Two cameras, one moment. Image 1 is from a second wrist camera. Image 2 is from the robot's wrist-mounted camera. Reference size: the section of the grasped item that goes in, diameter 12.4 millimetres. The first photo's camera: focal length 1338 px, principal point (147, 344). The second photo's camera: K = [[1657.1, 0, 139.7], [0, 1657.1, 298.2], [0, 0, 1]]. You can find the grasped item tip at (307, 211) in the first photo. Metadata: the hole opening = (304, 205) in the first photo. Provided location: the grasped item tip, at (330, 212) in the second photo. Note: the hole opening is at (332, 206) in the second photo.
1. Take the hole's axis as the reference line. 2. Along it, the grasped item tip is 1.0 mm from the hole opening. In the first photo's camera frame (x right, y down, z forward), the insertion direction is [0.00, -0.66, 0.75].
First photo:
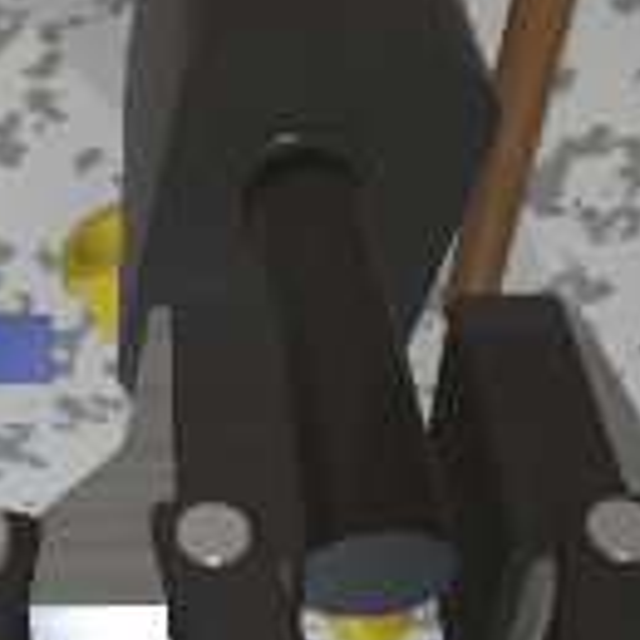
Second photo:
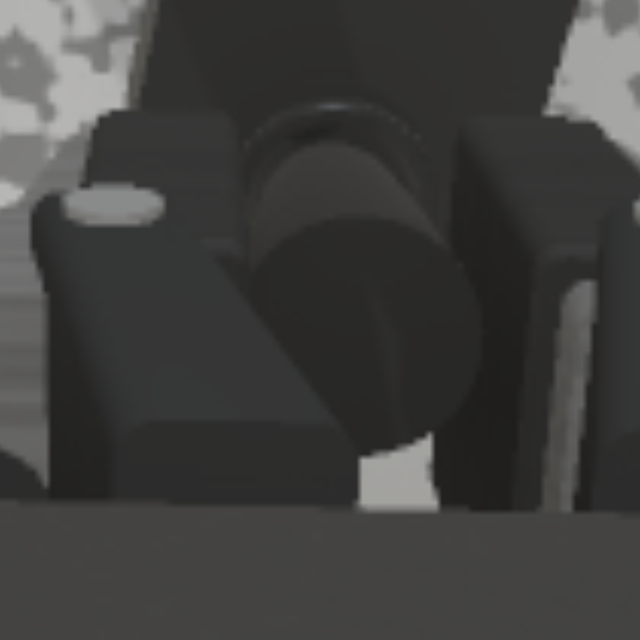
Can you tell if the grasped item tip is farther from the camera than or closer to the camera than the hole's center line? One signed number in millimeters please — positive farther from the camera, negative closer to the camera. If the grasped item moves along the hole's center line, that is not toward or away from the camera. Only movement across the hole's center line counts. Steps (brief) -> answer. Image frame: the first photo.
The first photo: tip at (307, 211), hole at (304, 205)
The second photo: tip at (330, 212), hole at (332, 206)
Let g be the gap along the axis, d the offset away from the first photo's camera, and s the offset to the right in the first photo
s ≈ 0.3 mm
In the first photo it looks 0.6 mm out along the axis: 0.59 g + 0.81 d = 0.6
In the second photo it looks 0.4 mm out along the axis: 0.33 g - 0.94 d - 0.09 s = 0.4
Solving: g = 1.1 mm, d = -0.1 mm
Answer: -0.1

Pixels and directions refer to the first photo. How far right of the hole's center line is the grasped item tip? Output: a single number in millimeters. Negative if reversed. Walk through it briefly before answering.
Tip at (307, 211), hole at (304, 205)
Gap along the axis ≈ 1.0 mm
Pushed straight in, it lands at (307, 204)
Its miss has a component of 3.0 px right
Scale that way ≈ 10.46 px/mm
Offset = 3.0 / 10.46 = 0.3 mm
Answer: 0.3

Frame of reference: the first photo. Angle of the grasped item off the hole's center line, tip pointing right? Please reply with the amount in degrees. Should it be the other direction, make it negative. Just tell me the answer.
-1

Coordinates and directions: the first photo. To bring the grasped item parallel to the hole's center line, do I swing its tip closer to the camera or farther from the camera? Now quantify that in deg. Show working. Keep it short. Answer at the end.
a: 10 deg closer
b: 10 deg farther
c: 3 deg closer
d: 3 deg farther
If it were straight, the grasped item would be seen about 36° from end-on
It's seen about 46° from end-on
Its tail end leans 46 - 36 = 10° farther from the camera, so its tip points closer to the camera
Answer: b
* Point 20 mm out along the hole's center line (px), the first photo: (324, 341)
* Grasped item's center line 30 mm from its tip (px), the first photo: (354, 470)
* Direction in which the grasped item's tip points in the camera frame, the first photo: [-0.05, -0.77, 0.64]
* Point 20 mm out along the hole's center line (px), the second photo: (357, 304)
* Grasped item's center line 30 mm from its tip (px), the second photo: (348, 297)
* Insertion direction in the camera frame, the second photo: [0.03, -0.37, 0.93]
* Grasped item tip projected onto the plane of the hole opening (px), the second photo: (329, 208)
